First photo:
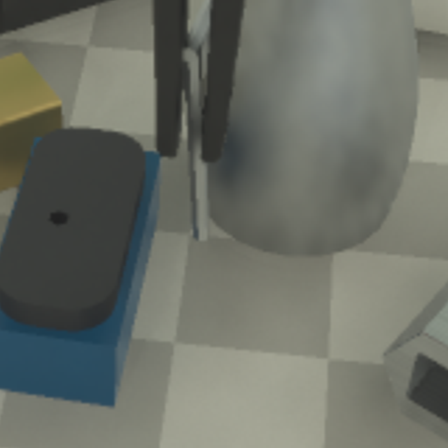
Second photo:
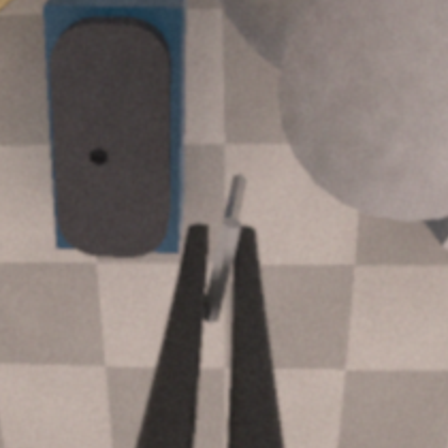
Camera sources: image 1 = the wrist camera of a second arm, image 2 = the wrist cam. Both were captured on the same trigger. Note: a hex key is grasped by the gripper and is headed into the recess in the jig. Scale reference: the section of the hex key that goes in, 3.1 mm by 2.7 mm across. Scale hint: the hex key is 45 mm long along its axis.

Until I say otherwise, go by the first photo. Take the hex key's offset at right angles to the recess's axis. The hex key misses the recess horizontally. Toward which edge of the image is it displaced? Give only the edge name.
right
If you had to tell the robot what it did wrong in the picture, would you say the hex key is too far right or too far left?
I'd say it's too far right.
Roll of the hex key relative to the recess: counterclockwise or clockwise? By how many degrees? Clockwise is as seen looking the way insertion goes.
Hard to tell from this view: probably between 35 deg clockwise and 1 deg clockwise. A closer look or another angle would help.
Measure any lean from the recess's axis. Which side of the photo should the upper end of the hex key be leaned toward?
The right.
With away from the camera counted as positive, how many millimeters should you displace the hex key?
6.3 mm
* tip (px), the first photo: [201, 236]
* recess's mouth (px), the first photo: [59, 217]
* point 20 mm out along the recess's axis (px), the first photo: [58, 137]
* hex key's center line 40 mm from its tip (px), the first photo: [192, 64]
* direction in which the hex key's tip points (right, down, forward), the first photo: [0.14, 0.74, 0.65]
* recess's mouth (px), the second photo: [98, 156]
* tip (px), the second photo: [239, 180]
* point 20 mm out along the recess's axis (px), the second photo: [83, 203]
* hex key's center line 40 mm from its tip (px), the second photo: [214, 297]
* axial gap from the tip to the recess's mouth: 2.8 mm
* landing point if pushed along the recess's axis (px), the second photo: [239, 174]
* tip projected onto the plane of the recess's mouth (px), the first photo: [200, 247]
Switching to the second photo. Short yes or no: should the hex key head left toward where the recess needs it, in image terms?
Yes
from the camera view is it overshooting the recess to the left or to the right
to the right
